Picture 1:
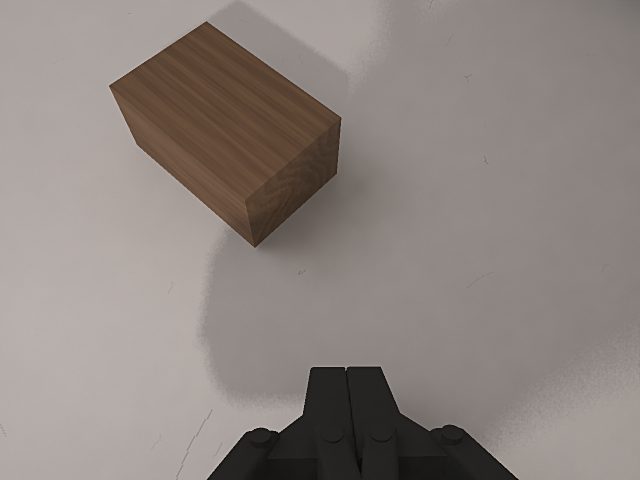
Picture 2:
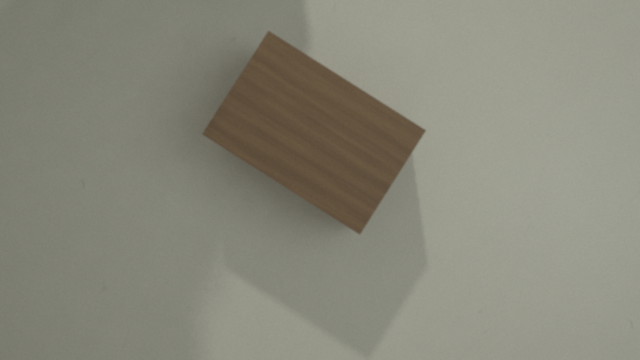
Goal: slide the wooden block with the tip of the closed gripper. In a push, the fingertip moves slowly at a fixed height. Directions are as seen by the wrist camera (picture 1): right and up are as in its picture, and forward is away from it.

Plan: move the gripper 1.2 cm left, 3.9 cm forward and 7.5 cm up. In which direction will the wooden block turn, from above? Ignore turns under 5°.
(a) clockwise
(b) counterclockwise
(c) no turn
b

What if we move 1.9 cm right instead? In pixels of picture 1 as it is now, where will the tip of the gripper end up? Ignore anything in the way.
(413, 397)

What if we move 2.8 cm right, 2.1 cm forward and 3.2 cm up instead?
(431, 275)

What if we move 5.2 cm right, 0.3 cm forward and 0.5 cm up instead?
(531, 375)

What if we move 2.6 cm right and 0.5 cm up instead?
(442, 378)

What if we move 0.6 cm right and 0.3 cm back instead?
(366, 400)
